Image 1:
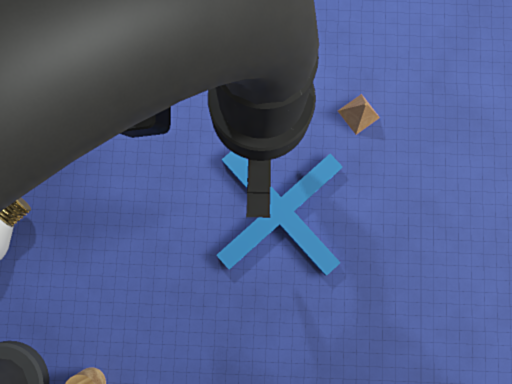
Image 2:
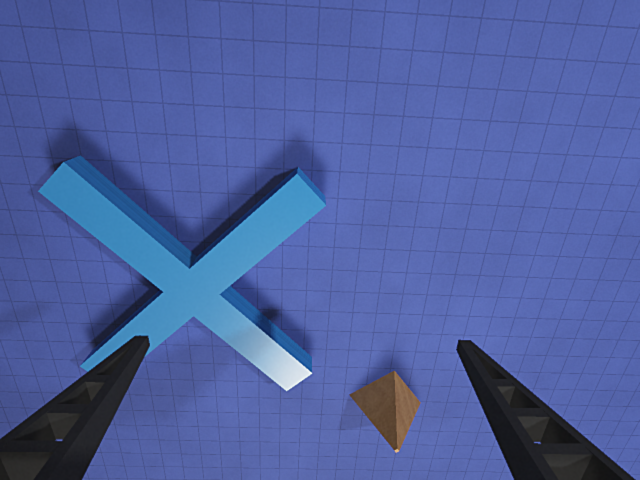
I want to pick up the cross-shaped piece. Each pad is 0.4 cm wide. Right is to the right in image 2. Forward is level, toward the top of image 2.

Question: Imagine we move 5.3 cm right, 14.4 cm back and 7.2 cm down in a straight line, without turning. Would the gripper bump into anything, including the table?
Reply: No.
